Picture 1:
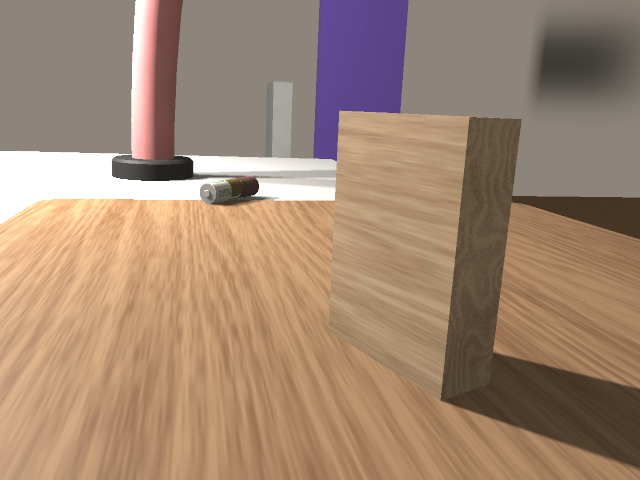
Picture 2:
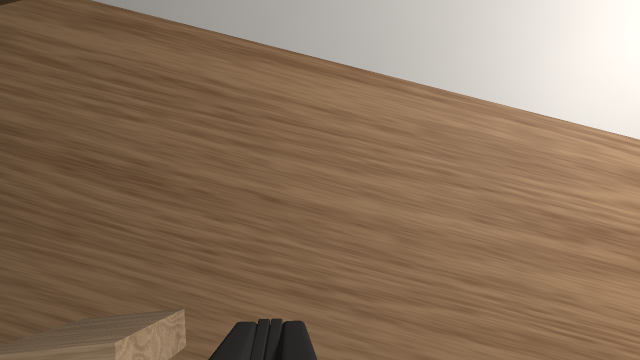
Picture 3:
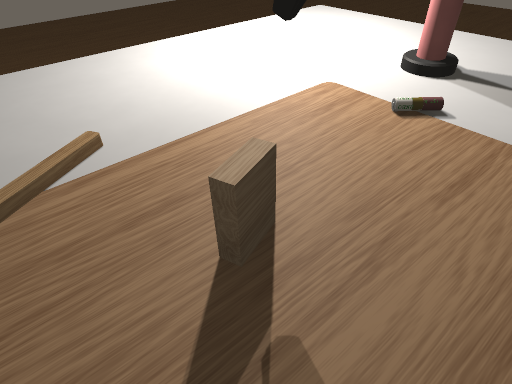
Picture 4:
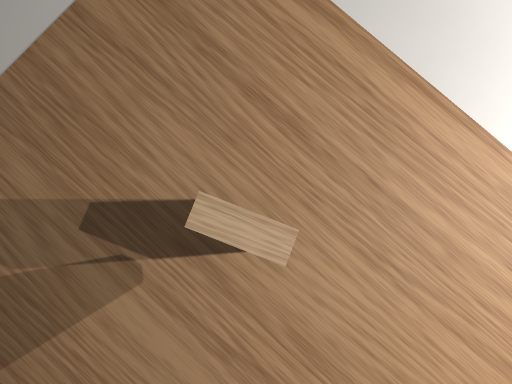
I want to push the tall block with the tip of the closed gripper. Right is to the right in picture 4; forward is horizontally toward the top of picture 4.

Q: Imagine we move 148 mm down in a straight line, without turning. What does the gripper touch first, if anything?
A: Nothing
